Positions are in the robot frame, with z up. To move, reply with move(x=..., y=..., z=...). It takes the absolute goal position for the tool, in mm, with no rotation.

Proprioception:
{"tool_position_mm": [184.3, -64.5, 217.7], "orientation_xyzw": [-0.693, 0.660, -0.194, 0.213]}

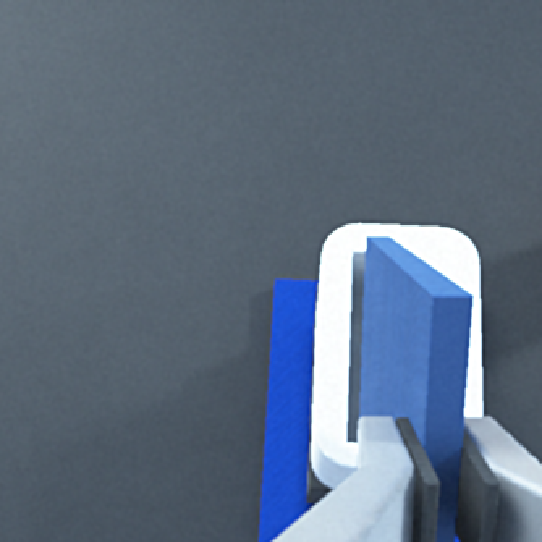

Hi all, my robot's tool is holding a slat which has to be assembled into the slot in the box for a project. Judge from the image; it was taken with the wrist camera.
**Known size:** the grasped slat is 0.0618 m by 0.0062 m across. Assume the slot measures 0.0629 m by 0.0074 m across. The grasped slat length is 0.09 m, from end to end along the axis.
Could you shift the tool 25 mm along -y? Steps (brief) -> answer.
Now at [184.3, -64.5, 217.7]
Move by [0.0, -25.0, 0.0]
x: 184.3 + 0.0 = 184.3
y: -64.5 - 25.0 = -89.5
z: 217.7 + 0.0 = 217.7
Answer: move(x=184.3, y=-89.5, z=217.7)
